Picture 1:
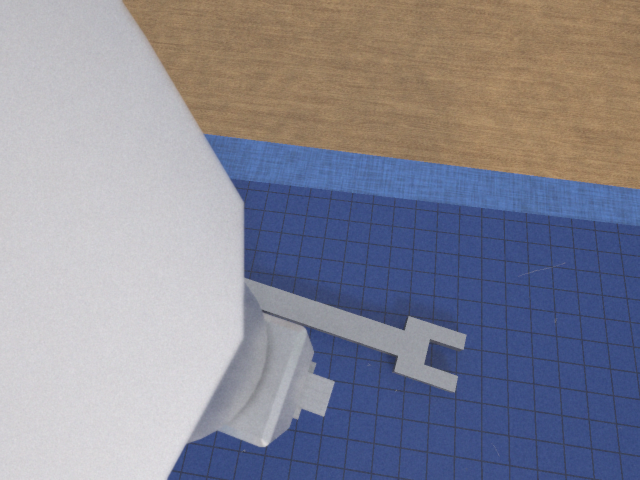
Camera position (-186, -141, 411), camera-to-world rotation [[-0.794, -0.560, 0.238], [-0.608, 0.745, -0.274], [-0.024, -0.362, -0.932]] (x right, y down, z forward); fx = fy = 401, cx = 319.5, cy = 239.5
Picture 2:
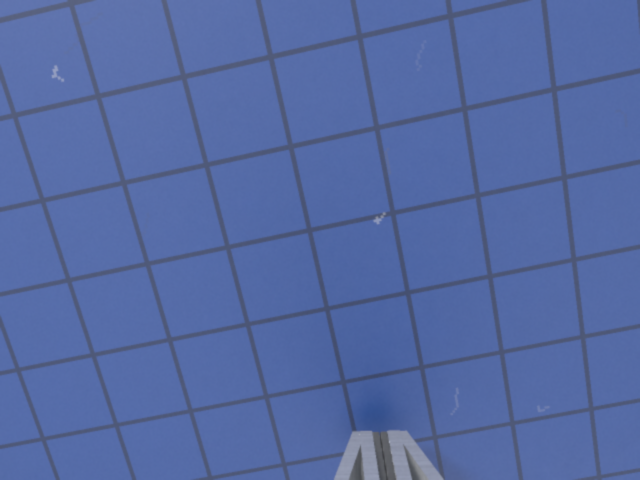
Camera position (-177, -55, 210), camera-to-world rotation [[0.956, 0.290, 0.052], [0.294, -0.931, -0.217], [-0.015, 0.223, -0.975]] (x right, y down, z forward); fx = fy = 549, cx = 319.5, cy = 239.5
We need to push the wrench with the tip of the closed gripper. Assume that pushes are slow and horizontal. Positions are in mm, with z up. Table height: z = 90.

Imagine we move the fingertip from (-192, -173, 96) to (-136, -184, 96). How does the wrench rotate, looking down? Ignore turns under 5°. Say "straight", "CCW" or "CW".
straight
